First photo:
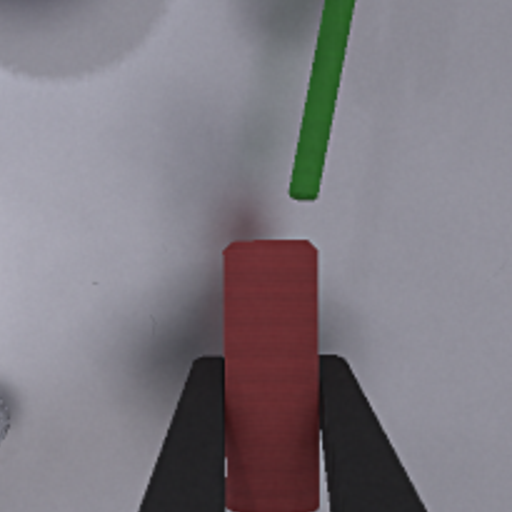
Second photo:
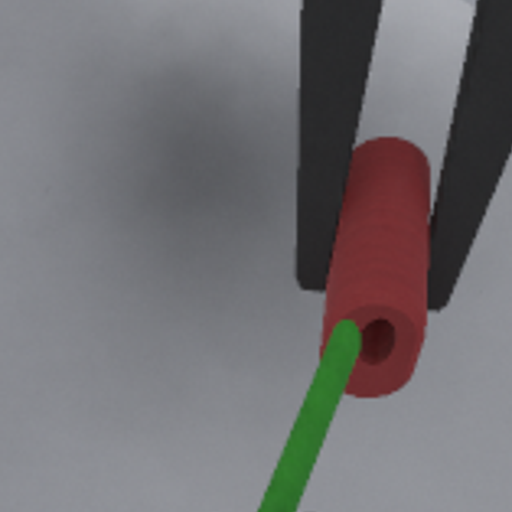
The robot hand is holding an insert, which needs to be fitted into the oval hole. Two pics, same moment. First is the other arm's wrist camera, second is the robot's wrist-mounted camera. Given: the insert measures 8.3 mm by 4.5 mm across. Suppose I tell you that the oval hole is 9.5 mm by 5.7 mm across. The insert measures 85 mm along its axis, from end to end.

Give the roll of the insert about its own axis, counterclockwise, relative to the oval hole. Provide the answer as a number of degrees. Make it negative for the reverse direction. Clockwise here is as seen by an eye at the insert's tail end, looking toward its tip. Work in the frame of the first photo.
6.6

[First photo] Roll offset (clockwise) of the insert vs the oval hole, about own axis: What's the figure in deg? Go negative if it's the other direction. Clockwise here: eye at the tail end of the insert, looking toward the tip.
-6.6

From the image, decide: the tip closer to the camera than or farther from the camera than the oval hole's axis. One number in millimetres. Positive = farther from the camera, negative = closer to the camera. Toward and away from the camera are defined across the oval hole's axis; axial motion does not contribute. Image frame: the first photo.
-4.7

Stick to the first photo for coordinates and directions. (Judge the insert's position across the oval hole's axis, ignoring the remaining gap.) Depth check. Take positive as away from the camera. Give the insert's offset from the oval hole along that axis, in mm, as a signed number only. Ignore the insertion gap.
-4.7
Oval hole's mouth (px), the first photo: [267, 241]
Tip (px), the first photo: [302, 199]
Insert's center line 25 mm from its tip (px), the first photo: [332, 37]
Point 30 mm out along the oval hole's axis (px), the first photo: [265, 51]
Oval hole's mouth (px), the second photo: [376, 342]
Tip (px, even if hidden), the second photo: [346, 339]
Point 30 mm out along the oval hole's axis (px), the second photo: [367, 485]
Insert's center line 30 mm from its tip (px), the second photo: [290, 478]
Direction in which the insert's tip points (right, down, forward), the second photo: [0.34, -0.69, 0.64]
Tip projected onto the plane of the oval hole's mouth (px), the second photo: [349, 311]
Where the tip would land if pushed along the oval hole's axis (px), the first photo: [302, 240]

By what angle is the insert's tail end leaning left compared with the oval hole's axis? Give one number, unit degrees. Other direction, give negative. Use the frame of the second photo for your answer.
11.2

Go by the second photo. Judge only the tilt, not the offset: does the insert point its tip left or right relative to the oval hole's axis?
Right
